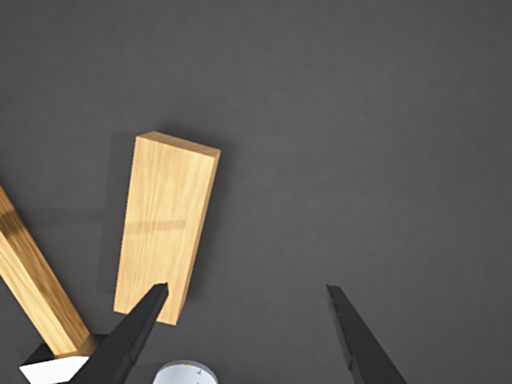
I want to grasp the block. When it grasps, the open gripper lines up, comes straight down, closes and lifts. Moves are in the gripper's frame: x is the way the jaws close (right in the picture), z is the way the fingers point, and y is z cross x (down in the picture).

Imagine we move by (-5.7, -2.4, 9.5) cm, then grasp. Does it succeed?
Yes

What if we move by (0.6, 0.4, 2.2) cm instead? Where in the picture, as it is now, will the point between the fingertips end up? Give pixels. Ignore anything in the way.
(260, 266)

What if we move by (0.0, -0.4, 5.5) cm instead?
(251, 223)
